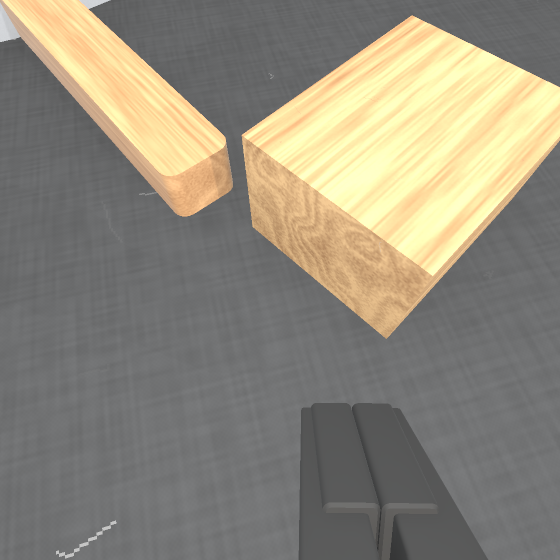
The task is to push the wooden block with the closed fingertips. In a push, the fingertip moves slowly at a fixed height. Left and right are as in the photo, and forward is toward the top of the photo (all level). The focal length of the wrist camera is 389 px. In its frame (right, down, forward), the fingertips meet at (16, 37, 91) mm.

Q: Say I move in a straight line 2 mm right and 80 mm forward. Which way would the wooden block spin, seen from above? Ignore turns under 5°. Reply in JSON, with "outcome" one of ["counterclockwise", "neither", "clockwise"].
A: {"outcome": "clockwise"}
